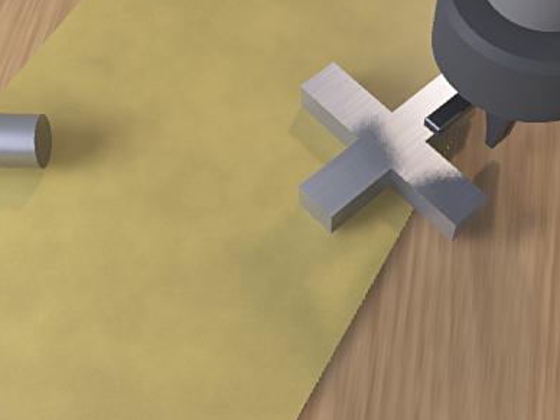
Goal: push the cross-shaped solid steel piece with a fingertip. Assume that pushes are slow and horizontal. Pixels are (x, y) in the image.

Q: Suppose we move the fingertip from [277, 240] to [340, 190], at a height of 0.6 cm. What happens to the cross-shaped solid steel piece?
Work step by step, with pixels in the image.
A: In the image, it goes mostly right.
The center of mass is at [390, 149].
The push's line passes through the center of mass.
Pushing right, through the center of mass, slides it with almost no turn.
Answer: It slides along with almost no turn.
